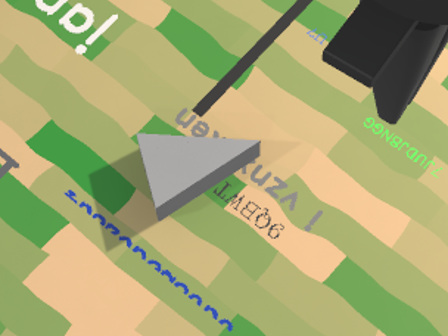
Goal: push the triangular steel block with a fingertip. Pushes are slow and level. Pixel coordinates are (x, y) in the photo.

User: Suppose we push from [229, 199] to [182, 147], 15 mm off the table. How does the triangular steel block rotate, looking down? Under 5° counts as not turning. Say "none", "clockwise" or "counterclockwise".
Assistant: counterclockwise
